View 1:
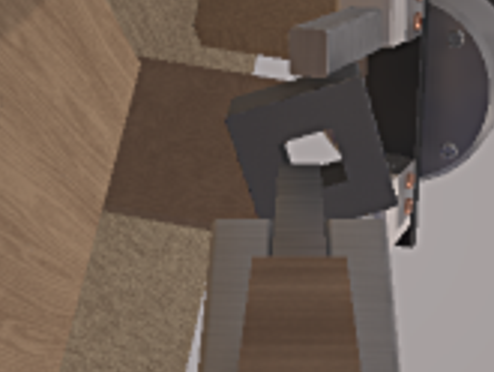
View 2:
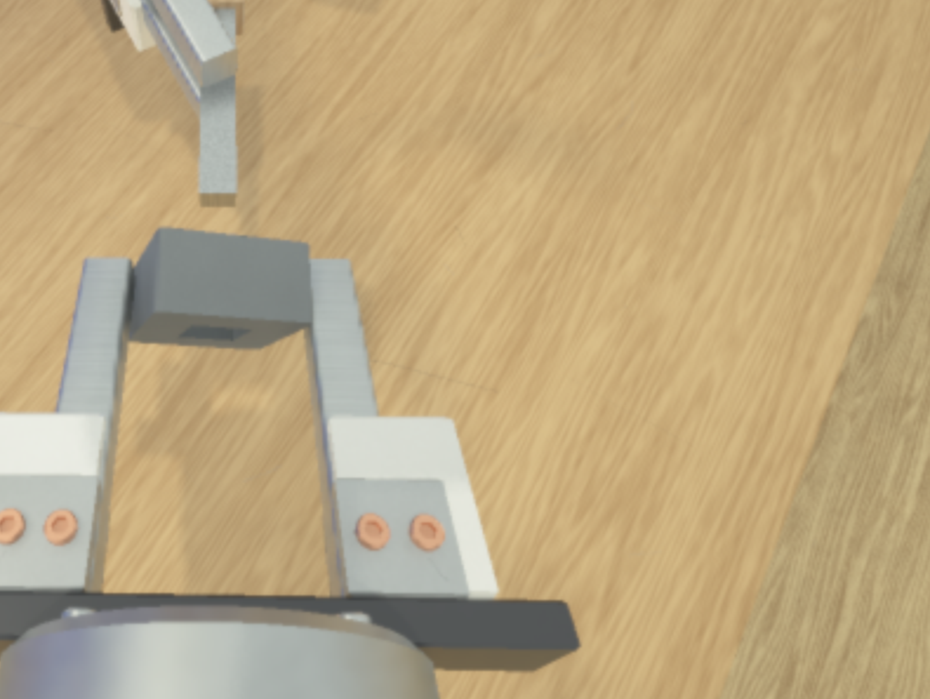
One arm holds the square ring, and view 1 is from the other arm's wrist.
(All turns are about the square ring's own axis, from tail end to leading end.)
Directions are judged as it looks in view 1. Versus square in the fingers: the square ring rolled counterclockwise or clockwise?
counterclockwise

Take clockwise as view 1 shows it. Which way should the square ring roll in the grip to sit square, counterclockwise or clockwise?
clockwise
